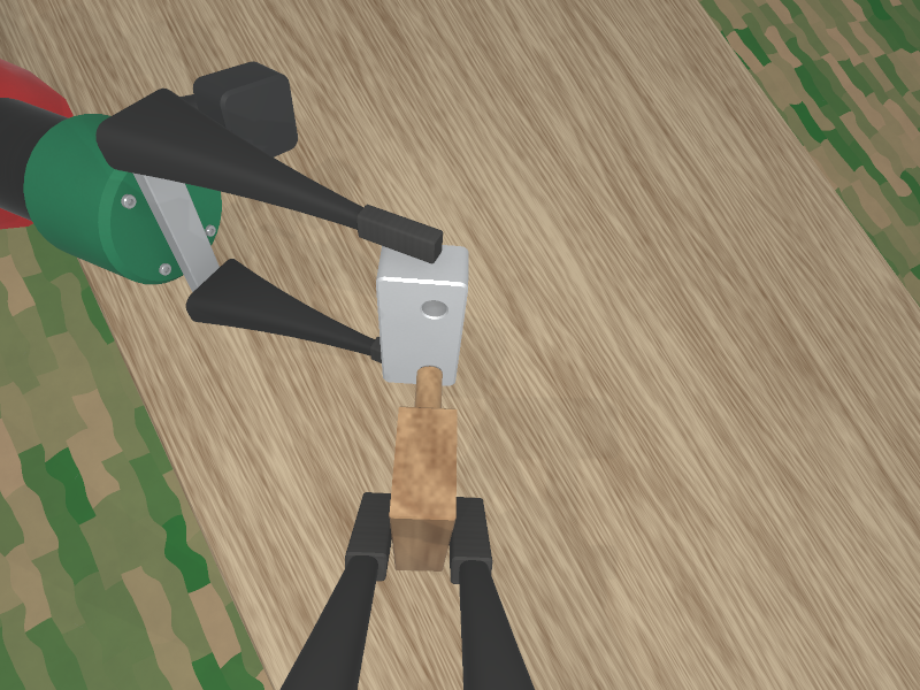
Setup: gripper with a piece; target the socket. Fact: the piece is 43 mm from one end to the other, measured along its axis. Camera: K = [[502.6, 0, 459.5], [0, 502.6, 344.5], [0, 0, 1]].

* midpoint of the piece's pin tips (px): (427, 402)
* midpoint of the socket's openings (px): (432, 343)
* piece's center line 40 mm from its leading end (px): (421, 538)
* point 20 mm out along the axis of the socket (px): (428, 392)
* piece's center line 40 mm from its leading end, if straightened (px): (418, 537)
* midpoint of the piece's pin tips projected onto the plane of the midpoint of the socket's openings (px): (432, 330)

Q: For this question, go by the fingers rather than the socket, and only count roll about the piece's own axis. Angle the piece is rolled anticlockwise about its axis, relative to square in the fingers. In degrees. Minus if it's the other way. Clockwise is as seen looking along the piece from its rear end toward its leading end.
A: 0.0

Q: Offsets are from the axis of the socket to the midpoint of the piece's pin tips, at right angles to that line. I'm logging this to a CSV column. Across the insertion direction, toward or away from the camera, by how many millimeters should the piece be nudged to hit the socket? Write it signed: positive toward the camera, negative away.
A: -7

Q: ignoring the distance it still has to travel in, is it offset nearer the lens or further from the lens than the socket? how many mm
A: nearer the lens, 7 mm

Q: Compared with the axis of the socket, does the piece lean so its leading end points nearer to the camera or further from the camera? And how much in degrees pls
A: nearer, 1.8 degrees

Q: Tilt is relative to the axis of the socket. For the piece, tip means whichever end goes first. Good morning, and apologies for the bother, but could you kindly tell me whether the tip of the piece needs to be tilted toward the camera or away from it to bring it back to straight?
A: Away

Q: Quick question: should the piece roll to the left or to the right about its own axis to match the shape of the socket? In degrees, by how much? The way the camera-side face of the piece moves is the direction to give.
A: 0.0 degrees

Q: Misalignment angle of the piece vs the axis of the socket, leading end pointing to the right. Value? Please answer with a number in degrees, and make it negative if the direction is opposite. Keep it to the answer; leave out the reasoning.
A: -0.9
